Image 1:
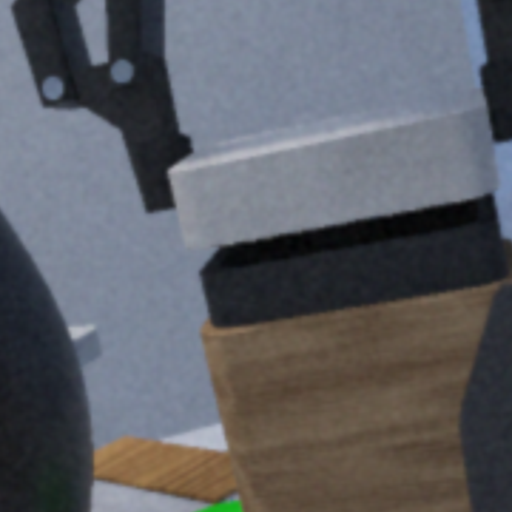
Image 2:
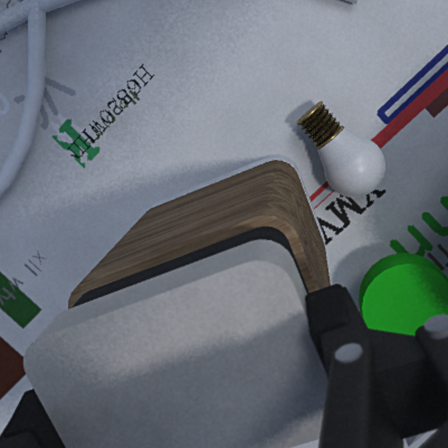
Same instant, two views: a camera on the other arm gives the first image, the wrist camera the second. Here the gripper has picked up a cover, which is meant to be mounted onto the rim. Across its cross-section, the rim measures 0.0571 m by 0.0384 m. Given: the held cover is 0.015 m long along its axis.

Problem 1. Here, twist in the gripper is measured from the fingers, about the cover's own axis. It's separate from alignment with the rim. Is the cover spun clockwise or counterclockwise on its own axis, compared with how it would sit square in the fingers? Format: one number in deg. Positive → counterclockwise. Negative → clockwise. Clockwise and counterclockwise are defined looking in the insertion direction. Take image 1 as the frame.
0

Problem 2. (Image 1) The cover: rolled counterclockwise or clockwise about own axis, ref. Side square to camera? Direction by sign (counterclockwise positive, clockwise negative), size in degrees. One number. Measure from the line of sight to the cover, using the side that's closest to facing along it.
-7

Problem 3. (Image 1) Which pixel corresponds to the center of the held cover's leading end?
[343, 204]

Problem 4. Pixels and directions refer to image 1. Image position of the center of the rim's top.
[348, 229]

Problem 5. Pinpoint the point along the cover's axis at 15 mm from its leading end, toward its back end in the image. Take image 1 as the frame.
[328, 130]

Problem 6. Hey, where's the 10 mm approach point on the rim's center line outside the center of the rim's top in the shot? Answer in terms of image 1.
[338, 181]

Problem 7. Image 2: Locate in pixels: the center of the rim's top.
[194, 346]

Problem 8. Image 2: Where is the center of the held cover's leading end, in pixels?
[191, 356]

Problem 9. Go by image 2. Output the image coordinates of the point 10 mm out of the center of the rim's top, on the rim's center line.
[188, 365]

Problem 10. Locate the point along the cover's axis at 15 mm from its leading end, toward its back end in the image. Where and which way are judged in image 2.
[180, 387]

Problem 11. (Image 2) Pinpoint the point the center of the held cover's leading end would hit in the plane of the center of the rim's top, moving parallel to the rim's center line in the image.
[194, 346]

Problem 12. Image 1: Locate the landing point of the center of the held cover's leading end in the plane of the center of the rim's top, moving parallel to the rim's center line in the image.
[348, 229]
